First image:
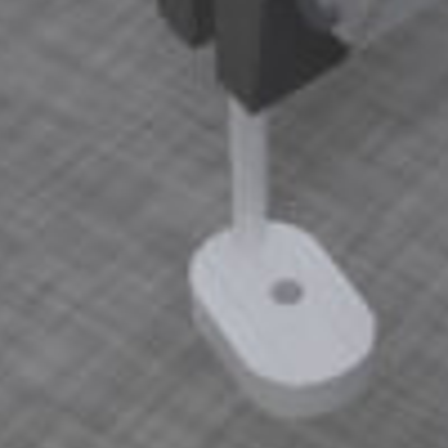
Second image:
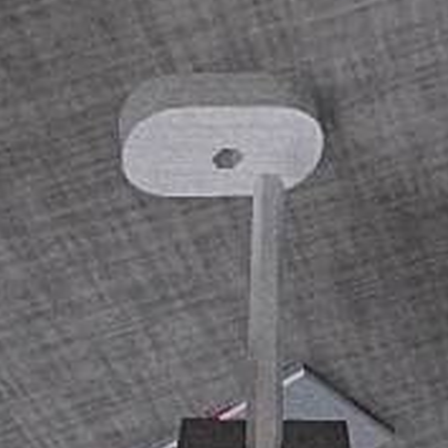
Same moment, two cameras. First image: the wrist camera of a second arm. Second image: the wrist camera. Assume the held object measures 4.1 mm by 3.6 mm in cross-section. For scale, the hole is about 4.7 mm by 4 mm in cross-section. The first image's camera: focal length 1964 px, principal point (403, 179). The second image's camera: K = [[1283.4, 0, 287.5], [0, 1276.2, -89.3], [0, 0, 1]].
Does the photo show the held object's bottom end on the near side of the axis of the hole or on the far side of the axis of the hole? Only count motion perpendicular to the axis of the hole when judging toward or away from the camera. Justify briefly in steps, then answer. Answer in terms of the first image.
The first image: tip at (249, 241), hole at (287, 292)
The second image: tip at (269, 182), hole at (227, 158)
Let g be the gap along the axis, d the offset away from the first image's camera, and s the offset to the right in the first image
s ≈ -4.5 mm
In the first image it looks 6.4 mm out along the axis: 0.66 g + 0.75 d + 0.01 s = 6.4
In the second image it looks 4.9 mm across the axis (right is positive): 0.74 d - 0.68 s = 4.9
Solving: g = 6.9 mm, d = 2.5 mm
=> Far side
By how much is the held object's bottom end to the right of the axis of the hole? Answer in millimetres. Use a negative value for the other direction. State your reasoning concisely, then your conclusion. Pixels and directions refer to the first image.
Tip at (249, 241), hole at (287, 292)
Gap along the axis ≈ 7.0 mm
Pushed straight in, it lands at (251, 278)
Its miss has a component of 35.7 px left
Scale that way ≈ 7.9 px/mm
Offset = 35.7 / 7.9 = 4.5 mm
=> -4.5
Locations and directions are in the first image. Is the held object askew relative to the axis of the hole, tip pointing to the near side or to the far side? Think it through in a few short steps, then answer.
Tip at (249, 241)
20 mm back along its center line: (249, 152)
If it were straight, that would be at (244, 126)
The difference has a component of 23.4 px to the near side
At about 6.0 px/mm, that's 23.4 / 6.0 = 3.9 mm
Its tail end leans asin(3.9 / 20) = 11° that way, so its tip points to the far side
=> Far side
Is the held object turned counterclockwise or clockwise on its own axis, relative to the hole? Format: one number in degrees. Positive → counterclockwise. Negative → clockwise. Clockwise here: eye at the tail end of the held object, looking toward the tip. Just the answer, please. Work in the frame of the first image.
2
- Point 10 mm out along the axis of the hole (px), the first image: (286, 238)
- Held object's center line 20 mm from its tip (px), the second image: (266, 296)
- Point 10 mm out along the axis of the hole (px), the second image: (237, 214)
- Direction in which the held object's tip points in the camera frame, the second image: [0.00, -0.51, 0.86]
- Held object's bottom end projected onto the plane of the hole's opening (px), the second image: (261, 144)
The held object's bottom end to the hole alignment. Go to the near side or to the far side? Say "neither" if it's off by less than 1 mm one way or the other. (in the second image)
Far side
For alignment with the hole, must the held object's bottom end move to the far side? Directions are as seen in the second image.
Yes
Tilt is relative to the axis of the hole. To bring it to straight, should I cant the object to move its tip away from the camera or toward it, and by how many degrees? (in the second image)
Tip toward the camera, 7°
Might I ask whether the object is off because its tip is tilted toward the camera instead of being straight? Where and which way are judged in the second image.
No
